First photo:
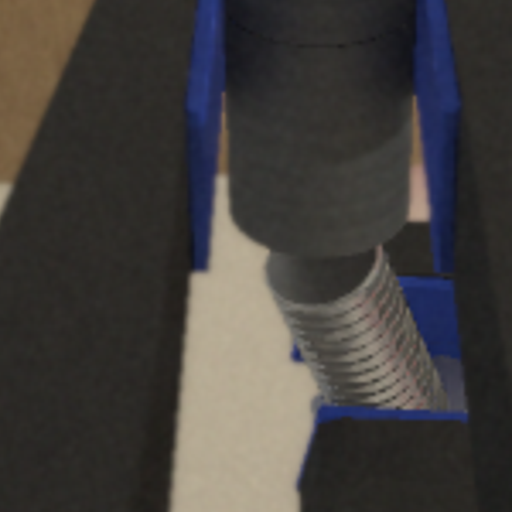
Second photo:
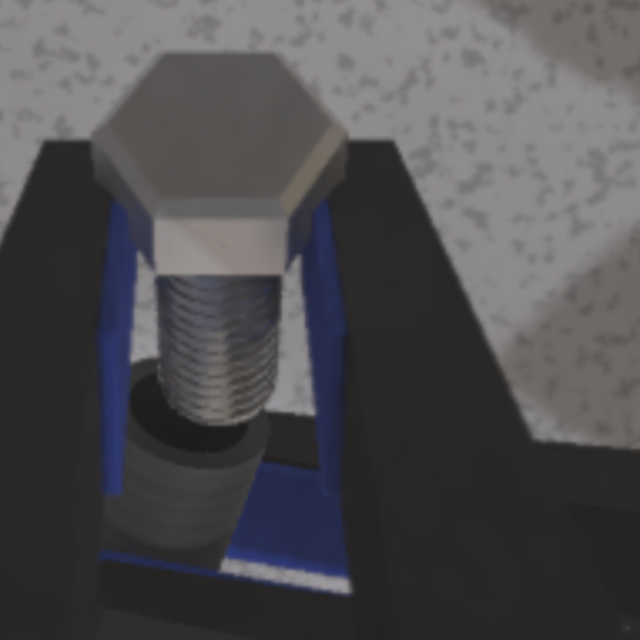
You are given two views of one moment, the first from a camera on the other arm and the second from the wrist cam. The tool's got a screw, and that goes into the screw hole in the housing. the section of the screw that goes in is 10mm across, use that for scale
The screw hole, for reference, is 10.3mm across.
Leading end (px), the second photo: [218, 378]
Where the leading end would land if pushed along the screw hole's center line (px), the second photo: [206, 415]
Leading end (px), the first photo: [321, 258]
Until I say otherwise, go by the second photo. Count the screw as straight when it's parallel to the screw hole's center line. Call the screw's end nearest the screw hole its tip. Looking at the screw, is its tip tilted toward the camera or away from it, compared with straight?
away
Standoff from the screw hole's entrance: 4.2 mm
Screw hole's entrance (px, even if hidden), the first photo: [319, 204]
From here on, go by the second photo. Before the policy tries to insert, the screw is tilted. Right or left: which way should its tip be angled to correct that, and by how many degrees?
Left, 10 degrees
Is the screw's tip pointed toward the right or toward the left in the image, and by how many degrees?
Toward the right, 10°
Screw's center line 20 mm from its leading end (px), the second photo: [219, 228]
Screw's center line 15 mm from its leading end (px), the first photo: [370, 363]
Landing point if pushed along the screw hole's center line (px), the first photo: [322, 215]
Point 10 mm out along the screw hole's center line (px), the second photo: [218, 320]
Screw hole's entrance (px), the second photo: [188, 411]
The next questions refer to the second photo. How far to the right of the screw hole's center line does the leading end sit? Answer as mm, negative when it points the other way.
+1.5
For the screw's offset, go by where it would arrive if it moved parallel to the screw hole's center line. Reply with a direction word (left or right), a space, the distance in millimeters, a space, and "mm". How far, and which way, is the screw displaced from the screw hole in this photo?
right 1.5 mm
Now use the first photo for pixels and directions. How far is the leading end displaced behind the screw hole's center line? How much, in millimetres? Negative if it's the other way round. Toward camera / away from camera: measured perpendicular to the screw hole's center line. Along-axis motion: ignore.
-1.5
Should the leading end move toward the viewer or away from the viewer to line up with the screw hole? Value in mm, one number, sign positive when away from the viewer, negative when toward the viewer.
+1.5
